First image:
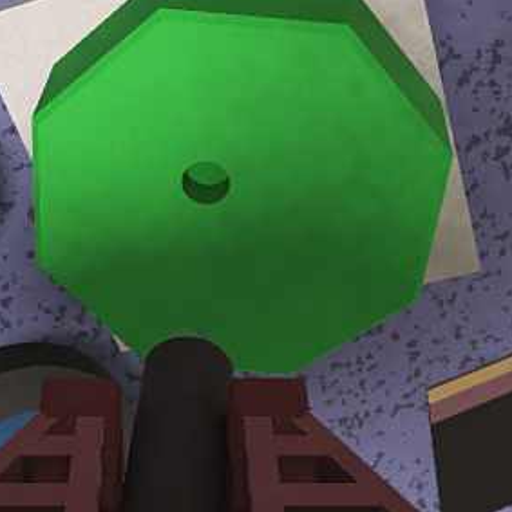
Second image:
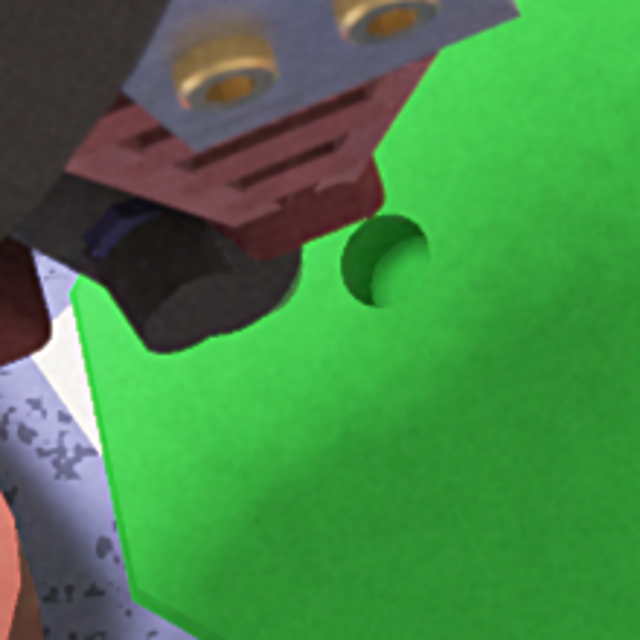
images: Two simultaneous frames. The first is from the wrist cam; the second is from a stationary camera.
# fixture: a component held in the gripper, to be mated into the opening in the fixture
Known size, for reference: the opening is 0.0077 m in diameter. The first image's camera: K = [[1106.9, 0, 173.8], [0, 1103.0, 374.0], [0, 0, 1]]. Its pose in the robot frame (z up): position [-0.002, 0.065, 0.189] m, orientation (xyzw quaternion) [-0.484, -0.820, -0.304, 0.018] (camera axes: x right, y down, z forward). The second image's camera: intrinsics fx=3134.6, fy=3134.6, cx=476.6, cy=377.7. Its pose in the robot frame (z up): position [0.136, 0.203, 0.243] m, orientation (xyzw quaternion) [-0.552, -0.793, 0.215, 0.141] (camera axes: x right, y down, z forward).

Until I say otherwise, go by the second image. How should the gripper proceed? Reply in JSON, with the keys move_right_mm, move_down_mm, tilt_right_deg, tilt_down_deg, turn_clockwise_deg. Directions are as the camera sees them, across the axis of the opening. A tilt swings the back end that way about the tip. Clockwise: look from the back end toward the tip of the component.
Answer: {"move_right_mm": -3.1, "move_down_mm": -9.5, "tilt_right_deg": 0, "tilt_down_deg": 0, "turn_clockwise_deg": 0}
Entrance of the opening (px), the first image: [205, 183]
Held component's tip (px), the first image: [191, 345]
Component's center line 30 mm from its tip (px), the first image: [173, 494]
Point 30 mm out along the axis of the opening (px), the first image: [191, 291]
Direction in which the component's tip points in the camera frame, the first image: [0.09, -0.63, 0.77]
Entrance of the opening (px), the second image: [384, 260]
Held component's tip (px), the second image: [259, 272]
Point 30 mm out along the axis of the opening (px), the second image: [217, 143]
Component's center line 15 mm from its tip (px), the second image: [160, 209]
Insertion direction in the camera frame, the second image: [0.37, 0.24, 0.90]
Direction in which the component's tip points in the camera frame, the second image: [0.37, 0.24, 0.90]
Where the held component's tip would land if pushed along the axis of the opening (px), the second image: [420, 373]
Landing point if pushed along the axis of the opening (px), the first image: [205, 236]

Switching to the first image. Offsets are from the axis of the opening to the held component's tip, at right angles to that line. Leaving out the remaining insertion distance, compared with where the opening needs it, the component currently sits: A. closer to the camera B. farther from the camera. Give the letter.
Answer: B
